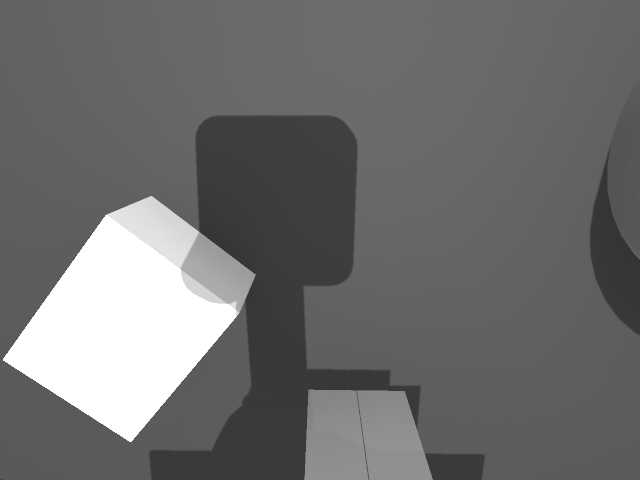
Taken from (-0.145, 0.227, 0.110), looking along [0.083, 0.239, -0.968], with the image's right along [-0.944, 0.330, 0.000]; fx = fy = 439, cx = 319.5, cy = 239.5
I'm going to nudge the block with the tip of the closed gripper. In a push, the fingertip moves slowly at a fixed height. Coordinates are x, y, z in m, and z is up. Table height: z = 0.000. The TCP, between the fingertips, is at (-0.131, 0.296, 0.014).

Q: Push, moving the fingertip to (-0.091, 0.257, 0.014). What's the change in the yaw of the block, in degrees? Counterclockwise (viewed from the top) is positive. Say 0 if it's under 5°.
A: 0

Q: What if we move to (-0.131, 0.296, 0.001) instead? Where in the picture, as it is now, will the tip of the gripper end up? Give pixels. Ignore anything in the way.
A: (351, 382)

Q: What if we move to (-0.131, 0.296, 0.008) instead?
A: (353, 397)

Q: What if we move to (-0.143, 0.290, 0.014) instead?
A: (395, 376)
